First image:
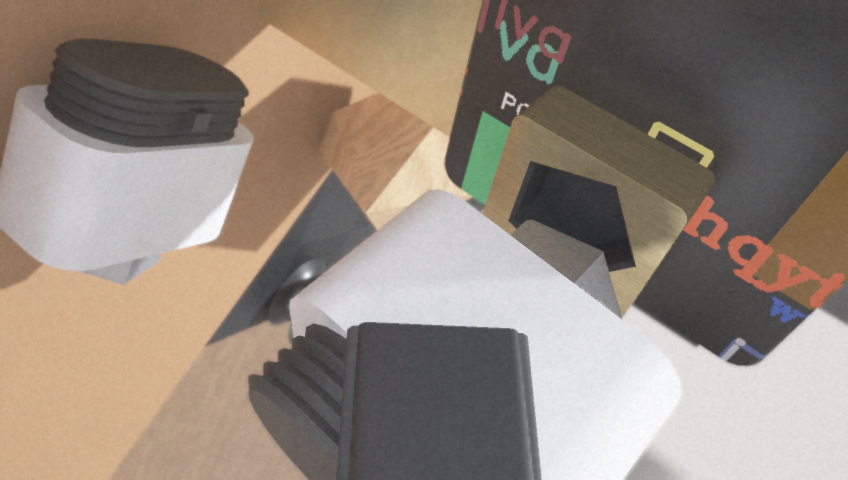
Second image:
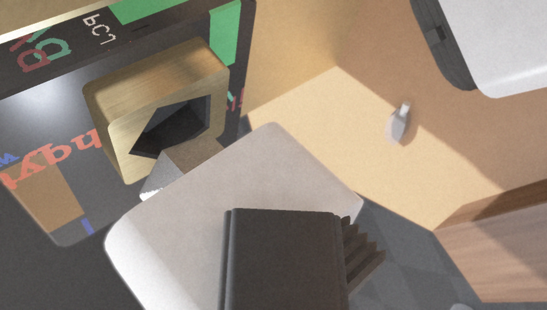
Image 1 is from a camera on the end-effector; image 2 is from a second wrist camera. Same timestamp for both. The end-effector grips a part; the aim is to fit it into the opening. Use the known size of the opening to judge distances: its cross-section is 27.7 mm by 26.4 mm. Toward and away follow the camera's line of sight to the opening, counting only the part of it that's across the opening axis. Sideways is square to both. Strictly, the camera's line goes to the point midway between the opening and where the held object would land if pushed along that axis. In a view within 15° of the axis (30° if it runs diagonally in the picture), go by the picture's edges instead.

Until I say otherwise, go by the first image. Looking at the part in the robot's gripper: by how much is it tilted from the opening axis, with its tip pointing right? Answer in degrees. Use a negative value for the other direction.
3

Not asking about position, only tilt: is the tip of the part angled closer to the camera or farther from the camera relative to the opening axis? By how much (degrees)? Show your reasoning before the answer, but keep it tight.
If it were straight, the part would be seen about 48° from end-on
It's seen about 55° from end-on
Its back end leans 55 - 48 = 7° farther from the camera, so its tip points closer to the camera
Answer: 7° closer

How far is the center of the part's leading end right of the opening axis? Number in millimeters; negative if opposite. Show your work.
Tip at [566, 274], opening at [569, 224]
Gap along the axis ≈ 11.9 mm
Pushed straight in, it lands at [594, 241]
Its miss has a component of 29.7 px right
Scale that way ≈ 4.91 px/mm
Offset = 29.7 / 4.91 = 6.0 mm
Answer: 6.0
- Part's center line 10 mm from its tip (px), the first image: [535, 306]
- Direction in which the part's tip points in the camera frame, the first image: [0.67, -0.57, 0.48]
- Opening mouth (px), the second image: [175, 129]
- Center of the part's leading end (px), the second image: [178, 167]
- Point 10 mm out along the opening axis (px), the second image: [192, 153]
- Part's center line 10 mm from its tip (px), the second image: [199, 190]
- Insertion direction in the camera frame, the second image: [-0.60, -0.73, 0.32]
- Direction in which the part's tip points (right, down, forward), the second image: [-0.67, -0.64, 0.37]
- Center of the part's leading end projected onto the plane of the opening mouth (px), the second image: [157, 138]

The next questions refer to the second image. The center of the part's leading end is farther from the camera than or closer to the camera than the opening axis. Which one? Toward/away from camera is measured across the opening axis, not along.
Closer

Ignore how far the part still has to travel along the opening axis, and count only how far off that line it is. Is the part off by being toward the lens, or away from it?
Toward the lens, 1.9 mm.

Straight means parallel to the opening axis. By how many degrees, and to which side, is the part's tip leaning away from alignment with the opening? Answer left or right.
5 degrees, left

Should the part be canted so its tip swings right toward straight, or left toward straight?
Right
